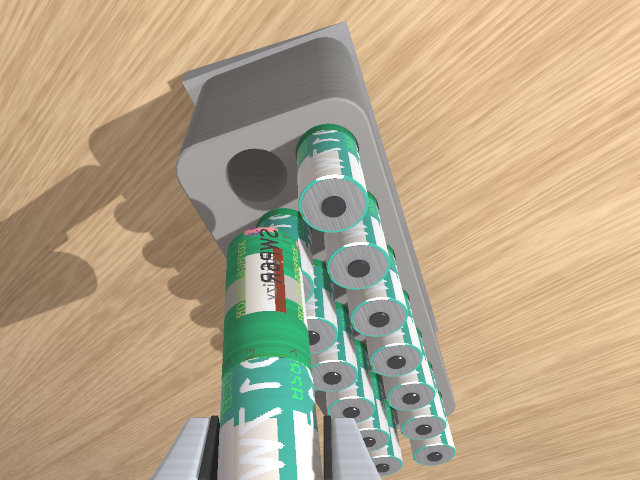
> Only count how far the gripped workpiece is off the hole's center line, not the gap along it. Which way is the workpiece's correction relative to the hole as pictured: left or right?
Left
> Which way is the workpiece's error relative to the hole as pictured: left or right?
Right
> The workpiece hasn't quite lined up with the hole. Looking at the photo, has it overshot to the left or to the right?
It has overshot to the right.
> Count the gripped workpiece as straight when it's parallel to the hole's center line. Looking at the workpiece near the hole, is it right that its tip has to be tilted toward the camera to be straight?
No
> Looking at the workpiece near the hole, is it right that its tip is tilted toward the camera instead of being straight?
Yes
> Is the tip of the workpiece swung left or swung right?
It's swung left.
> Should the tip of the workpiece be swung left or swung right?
It should be swung right.
